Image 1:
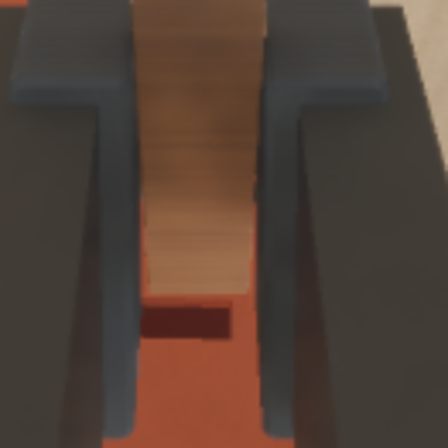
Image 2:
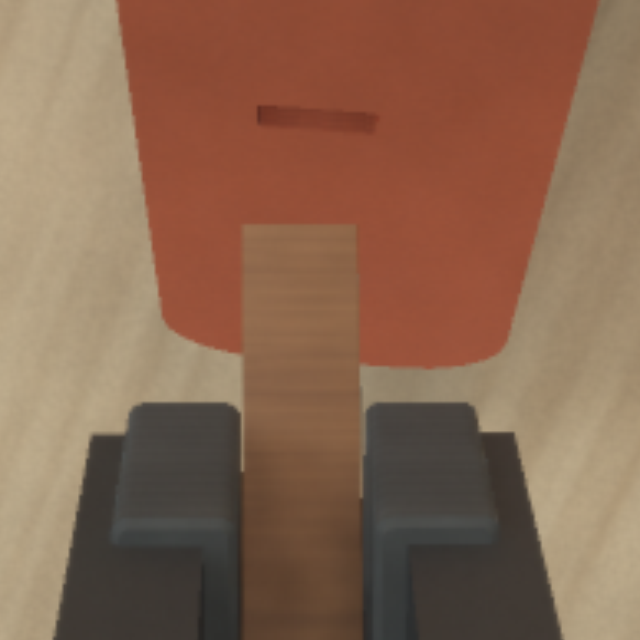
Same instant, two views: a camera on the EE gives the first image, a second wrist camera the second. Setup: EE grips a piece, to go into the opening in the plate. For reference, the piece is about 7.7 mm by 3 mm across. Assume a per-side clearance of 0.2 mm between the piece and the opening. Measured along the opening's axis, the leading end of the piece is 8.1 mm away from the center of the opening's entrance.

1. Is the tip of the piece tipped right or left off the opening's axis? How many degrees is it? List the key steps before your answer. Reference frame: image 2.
Tip at [300, 232]
20 mm back along its center line: [302, 518]
If it were straight, that would be at [275, 518]
The difference has a component of 26.5 px right
At about 15.4 px/mm, that's 26.5 / 15.4 = 1.7 mm
Its rear end leans asin(1.7 / 20) = 5° that way, so its tip points left
=> Left, 5°
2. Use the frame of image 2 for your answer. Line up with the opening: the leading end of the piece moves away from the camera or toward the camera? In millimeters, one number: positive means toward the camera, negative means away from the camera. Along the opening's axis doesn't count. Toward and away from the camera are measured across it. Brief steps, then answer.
Image 2: tip at [300, 232], opening at [317, 120]
Image 1: tip at [198, 274], opening at [183, 318]
Let g be the gap along the axis, d the offset away from image 2's camera, and s the offset to the right in image 2
s ≈ -0.5 mm
In image 2 it looks 7.6 mm out along the axis: 0.91 g + 0.42 d = 7.6
In image 1 it looks 3.5 mm out along the axis: 0.35 g + 0.92 d - 0.17 s = 3.5
Solving: g = 8.1 mm, d = 0.6 mm
=> 0.6
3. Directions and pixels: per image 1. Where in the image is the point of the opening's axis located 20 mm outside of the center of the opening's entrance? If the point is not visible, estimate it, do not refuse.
[205, 222]
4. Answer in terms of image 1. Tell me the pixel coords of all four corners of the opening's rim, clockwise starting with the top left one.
[133, 296], [233, 299], [233, 340], [132, 337]
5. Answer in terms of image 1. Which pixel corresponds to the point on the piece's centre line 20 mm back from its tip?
[198, 169]
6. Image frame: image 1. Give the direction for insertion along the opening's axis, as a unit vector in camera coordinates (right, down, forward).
[-0.09, 0.49, 0.87]
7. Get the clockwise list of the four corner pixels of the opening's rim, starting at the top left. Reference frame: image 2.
[257, 104], [377, 113], [375, 135], [258, 126]
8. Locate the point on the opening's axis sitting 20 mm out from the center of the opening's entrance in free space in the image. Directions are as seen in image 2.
[293, 398]
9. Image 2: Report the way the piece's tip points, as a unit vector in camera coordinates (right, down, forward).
[-0.01, -0.96, 0.30]
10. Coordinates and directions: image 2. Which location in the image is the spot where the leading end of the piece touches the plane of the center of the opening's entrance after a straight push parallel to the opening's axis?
[309, 123]
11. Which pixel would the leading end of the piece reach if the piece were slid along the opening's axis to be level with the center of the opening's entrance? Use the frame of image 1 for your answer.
[189, 311]
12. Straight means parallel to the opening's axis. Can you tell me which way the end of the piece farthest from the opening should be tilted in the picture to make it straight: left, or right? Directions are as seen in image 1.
Right
